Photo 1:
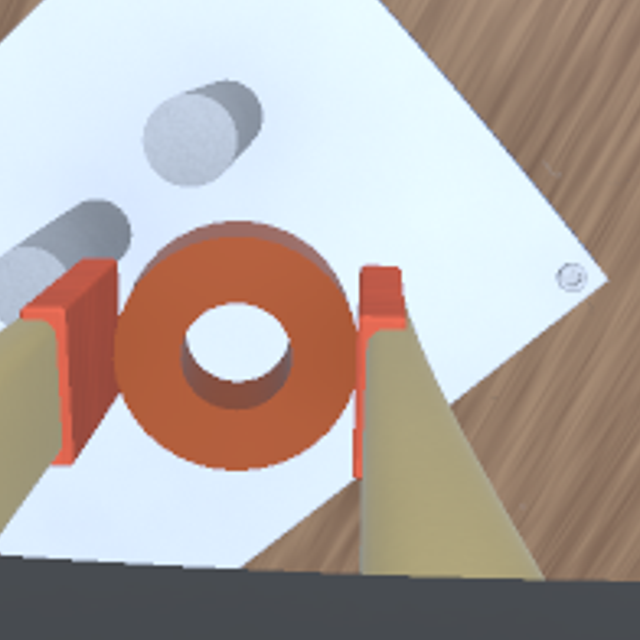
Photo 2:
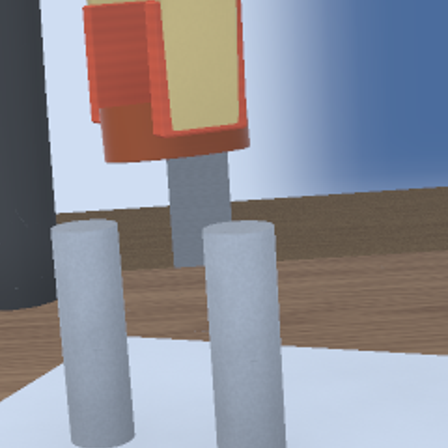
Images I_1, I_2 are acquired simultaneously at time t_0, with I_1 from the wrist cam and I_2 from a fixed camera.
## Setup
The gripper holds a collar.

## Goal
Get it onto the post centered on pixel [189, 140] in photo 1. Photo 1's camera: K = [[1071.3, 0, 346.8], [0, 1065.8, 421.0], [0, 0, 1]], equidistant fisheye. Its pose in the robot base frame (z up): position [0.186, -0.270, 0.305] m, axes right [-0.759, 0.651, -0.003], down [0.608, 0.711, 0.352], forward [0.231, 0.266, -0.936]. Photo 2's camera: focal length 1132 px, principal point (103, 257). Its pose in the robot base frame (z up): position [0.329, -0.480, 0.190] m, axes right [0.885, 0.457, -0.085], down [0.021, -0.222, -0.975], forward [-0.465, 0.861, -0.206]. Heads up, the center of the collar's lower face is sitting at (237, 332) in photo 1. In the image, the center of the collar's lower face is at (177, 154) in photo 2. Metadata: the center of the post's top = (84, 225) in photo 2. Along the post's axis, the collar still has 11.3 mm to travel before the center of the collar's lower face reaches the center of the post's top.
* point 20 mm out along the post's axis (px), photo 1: (166, 155)
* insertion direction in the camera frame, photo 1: [0.00, -0.35, 0.94]
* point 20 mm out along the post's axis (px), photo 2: (75, 131)
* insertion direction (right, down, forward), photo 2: [0.08, 0.97, 0.21]
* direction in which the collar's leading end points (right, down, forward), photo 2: [0.11, 0.99, 0.13]
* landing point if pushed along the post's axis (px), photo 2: (180, 204)
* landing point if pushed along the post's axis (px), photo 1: (245, 312)
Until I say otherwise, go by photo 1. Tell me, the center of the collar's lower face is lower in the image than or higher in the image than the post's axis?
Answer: lower
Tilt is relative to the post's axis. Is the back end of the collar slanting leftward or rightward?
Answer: It slants rightward.
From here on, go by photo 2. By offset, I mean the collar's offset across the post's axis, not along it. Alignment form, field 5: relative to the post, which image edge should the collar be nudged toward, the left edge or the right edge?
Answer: Left edge
